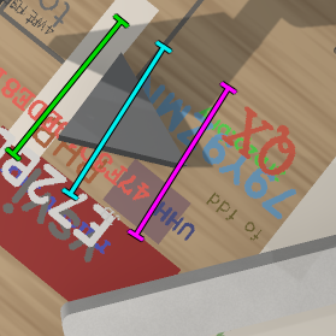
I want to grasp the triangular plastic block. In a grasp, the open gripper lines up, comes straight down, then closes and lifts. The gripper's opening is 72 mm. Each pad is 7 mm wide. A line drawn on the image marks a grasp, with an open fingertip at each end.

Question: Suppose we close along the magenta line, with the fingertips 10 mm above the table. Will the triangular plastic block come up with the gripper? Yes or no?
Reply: Yes
